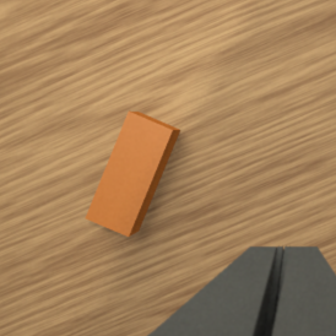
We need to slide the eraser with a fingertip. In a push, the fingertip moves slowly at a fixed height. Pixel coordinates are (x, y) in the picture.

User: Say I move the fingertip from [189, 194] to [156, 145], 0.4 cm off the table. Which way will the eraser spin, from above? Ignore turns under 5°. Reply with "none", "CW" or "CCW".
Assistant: CCW

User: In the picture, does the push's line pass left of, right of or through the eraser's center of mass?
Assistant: Right of it

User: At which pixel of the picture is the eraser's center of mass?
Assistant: [133, 173]
